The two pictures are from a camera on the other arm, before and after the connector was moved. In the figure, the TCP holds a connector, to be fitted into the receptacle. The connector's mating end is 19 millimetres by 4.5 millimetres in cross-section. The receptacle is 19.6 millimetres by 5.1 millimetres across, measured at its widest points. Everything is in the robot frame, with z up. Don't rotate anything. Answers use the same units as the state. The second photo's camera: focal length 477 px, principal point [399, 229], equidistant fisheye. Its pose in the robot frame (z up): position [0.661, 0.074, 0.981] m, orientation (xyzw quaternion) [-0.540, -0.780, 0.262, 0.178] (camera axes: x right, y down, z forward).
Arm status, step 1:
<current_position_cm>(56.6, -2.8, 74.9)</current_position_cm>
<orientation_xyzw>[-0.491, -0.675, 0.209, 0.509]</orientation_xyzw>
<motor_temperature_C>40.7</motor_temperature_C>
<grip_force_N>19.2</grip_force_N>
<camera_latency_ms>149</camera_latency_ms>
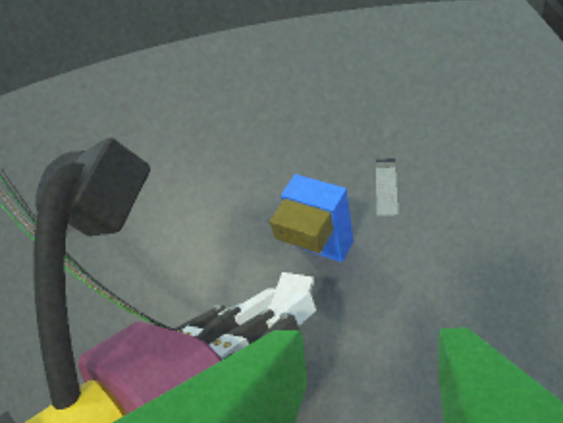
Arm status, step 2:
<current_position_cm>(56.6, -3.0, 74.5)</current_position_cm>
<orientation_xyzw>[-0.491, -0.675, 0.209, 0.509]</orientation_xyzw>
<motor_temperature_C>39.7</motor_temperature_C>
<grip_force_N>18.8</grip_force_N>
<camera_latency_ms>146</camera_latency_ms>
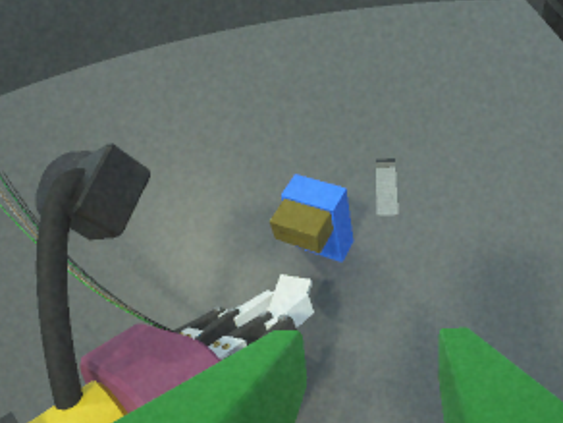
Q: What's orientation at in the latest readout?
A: [-0.491, -0.675, 0.209, 0.509]
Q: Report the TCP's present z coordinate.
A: 74.5 cm
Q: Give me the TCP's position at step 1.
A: (56.6, -2.8, 74.9)
